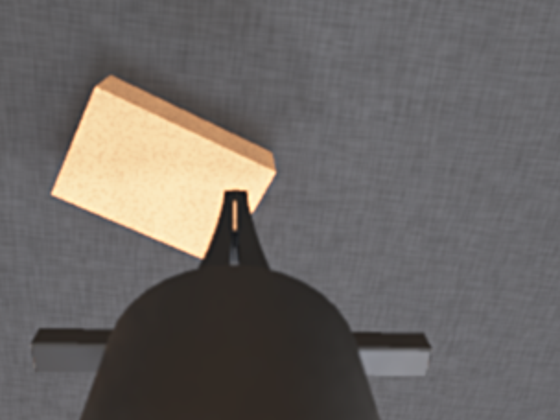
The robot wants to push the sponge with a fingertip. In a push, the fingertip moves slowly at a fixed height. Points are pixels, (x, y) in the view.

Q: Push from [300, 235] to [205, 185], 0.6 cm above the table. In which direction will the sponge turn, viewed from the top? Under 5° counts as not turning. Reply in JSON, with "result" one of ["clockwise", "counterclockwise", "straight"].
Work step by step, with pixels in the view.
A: In the view, it goes mostly left.
The center of mass is at [166, 172]. Projected to the push's height, it's at [169, 166].
The push's line passes through the center of mass.
Pushing left, through the center of mass, slides it with almost no turn.
Answer: {"result": "straight"}
